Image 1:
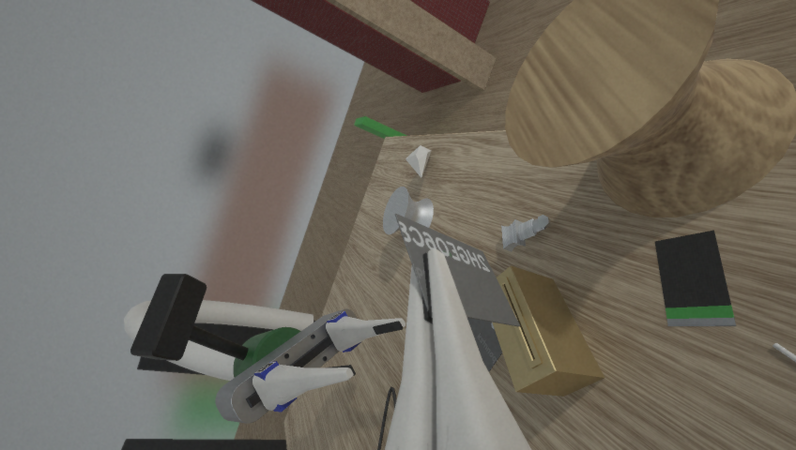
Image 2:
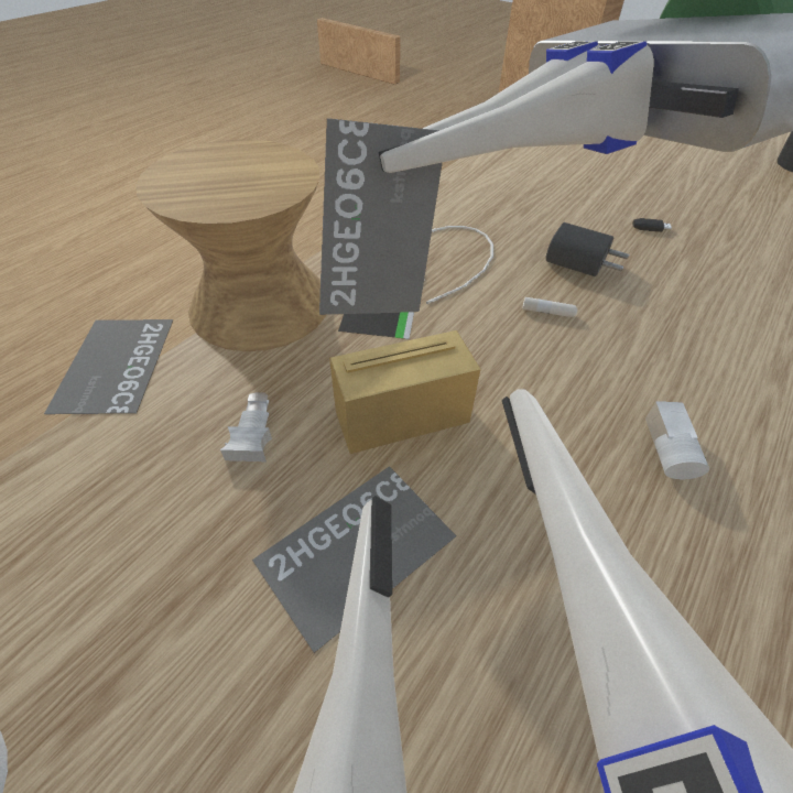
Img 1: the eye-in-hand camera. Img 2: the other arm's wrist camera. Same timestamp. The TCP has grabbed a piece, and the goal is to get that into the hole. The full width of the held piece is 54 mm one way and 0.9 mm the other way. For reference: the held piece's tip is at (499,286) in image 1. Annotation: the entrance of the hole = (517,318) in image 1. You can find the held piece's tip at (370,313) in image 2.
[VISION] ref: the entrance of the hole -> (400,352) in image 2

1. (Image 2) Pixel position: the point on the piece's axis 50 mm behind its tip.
(380,213)
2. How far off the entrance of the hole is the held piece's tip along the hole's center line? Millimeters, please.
20.9 mm
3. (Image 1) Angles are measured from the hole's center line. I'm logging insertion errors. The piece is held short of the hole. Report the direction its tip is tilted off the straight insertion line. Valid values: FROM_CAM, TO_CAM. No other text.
FROM_CAM
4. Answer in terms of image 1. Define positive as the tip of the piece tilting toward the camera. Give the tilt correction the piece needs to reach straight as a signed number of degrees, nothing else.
17
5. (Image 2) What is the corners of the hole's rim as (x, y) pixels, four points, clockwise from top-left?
(353,362), (444,341), (445,343), (353,363)
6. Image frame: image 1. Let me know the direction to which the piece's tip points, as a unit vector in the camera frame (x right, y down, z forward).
[0.68, 0.28, 0.67]
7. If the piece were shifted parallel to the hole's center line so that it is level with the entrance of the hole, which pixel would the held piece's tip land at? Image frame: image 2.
(371,343)
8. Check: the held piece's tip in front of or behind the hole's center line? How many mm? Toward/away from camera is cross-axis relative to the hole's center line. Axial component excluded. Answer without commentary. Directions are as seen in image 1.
In front, 0.8 mm
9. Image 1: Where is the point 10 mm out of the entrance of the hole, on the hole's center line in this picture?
(506,316)
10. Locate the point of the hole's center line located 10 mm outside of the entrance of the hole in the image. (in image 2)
(400,338)
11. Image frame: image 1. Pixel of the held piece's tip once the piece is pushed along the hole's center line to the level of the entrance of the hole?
(522,292)
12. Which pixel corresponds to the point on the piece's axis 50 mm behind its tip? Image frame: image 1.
(454,271)
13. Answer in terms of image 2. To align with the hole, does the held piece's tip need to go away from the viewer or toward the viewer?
Toward
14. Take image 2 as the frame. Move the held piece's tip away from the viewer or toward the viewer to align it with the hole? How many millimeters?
Toward, 7.5 mm
